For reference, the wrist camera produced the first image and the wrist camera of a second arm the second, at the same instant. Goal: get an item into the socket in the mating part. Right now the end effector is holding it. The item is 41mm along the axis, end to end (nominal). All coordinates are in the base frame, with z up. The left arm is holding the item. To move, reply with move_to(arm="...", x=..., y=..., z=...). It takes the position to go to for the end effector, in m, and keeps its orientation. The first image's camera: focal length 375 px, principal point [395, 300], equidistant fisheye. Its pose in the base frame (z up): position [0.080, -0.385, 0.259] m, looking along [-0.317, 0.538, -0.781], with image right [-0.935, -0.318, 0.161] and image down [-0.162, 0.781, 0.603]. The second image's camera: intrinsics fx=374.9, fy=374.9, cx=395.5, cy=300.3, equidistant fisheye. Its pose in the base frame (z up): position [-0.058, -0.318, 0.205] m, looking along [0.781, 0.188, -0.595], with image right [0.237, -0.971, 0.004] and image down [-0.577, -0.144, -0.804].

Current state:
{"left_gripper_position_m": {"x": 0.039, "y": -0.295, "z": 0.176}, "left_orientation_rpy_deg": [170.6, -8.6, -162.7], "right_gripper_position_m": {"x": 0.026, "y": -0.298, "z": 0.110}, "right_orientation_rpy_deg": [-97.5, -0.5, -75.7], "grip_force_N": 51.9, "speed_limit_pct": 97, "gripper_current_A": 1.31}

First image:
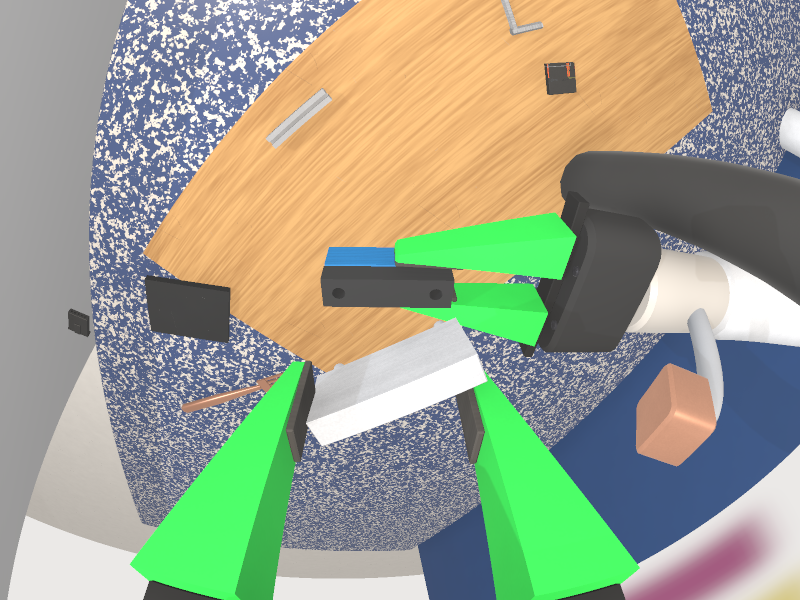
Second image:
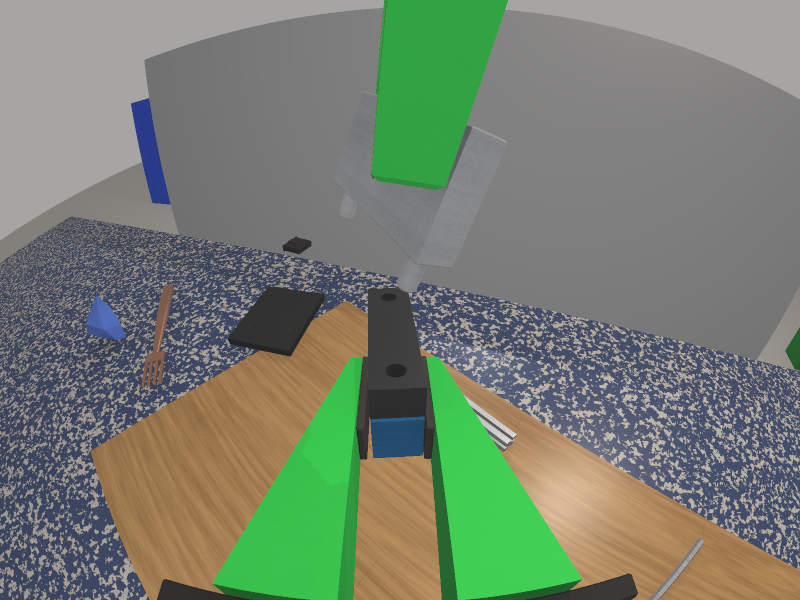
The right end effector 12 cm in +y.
move_to(arm="right", x=0.026, y=-0.178, z=0.110)
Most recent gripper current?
1.31 A
